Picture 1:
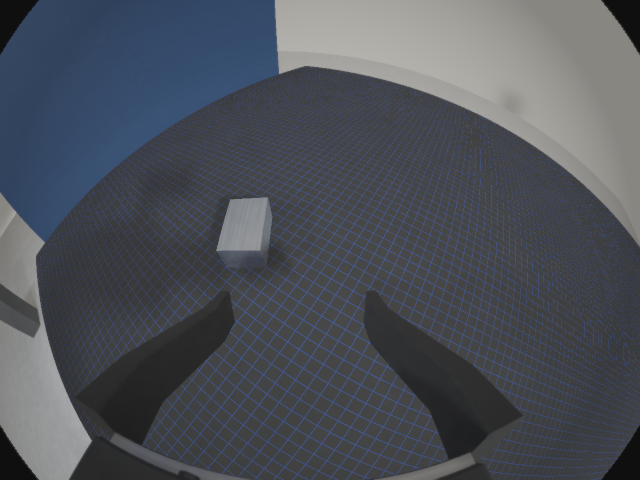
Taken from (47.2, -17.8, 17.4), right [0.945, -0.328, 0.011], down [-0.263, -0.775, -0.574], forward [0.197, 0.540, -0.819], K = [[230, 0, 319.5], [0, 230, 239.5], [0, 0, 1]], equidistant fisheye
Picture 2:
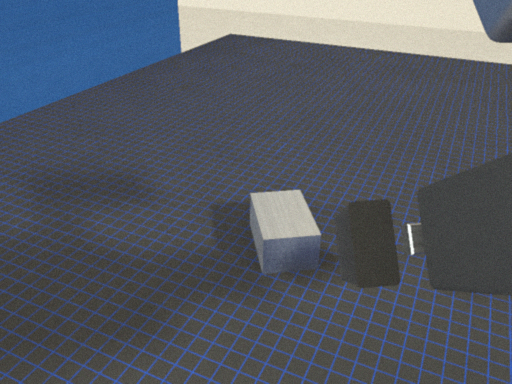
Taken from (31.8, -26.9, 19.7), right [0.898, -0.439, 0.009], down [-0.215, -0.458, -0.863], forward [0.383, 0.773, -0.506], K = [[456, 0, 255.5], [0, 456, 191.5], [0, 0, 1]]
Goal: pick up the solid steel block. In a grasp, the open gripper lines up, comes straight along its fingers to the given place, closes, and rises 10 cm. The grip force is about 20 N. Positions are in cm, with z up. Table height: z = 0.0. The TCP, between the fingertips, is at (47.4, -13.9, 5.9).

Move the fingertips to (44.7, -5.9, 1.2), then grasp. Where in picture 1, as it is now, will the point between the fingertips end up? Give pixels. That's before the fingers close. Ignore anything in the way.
(245, 248)

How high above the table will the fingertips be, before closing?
1.2 cm

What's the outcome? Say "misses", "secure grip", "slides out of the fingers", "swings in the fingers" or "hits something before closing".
secure grip
